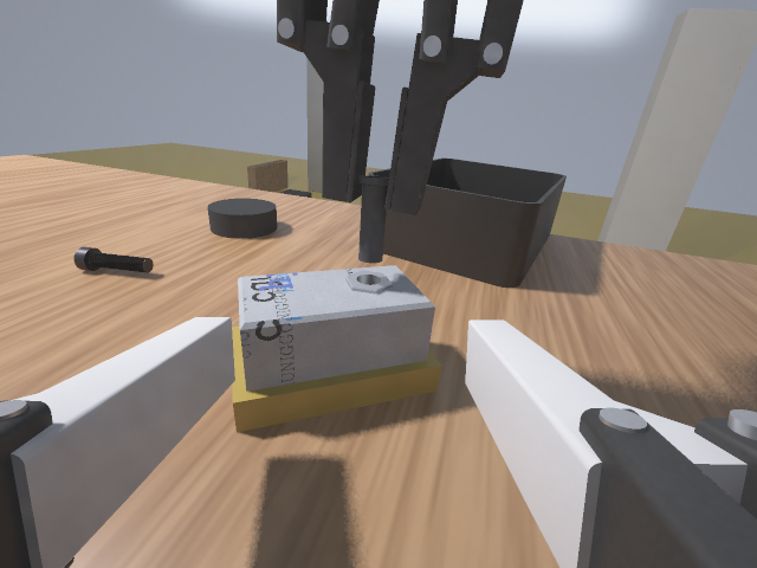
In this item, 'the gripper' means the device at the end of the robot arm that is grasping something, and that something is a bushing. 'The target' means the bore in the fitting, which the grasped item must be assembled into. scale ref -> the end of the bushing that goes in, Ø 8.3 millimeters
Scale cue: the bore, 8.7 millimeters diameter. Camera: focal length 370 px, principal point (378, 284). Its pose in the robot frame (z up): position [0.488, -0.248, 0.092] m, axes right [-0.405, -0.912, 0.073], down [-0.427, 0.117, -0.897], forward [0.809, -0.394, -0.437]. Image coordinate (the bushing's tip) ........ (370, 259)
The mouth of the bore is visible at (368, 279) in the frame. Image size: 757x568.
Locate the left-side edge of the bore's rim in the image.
(356, 278)

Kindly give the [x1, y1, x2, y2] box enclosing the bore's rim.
[356, 274, 381, 284]

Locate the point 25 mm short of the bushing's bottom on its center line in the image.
(375, 184)

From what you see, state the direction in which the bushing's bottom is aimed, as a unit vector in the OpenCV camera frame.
[-0.07, 0.94, 0.34]

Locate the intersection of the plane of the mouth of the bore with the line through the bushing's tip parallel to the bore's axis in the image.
(369, 279)

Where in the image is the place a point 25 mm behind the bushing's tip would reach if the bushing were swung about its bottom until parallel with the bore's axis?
(375, 185)

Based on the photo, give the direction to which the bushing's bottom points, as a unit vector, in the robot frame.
[-0.10, 0.04, -0.99]

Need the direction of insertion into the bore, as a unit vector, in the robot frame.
[0.00, 0.00, -1.00]

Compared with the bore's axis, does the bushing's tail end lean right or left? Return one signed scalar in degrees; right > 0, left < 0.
0

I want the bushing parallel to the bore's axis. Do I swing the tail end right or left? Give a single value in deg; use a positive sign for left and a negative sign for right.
0

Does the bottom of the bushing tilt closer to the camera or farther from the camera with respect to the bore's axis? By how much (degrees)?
Closer, 6 deg

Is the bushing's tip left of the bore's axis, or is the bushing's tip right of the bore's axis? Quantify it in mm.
Right, 0.1 mm

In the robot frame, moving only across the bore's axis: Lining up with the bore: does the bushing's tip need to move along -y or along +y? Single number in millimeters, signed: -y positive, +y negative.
-0.1

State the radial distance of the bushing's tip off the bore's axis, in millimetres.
0.1 mm
